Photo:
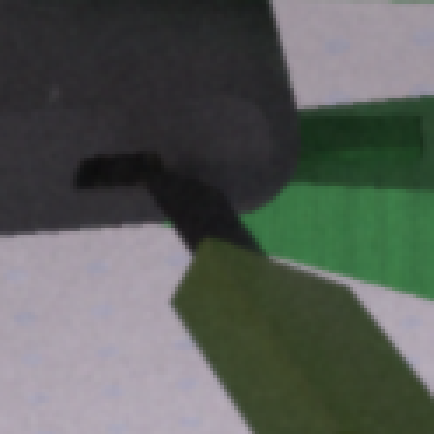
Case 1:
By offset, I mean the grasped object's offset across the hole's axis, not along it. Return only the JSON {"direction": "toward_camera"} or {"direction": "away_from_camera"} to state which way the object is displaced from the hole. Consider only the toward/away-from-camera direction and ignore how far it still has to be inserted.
{"direction": "away_from_camera"}
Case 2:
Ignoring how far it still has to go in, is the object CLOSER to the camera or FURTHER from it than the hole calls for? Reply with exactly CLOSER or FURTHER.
FURTHER
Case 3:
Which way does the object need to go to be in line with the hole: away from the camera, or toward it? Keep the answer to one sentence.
It needs to go toward the camera.
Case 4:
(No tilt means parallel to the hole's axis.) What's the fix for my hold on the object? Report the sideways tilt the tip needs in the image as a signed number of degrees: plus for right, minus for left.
14°
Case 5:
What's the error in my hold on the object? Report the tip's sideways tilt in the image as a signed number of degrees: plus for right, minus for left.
-14°
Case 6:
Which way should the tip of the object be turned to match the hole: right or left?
Right
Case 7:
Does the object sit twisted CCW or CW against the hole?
It sits twisted 32° CW.
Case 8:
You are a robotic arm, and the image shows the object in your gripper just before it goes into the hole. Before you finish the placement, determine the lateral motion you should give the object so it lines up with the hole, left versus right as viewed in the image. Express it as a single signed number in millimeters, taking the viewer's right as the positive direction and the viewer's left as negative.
-4.3 mm
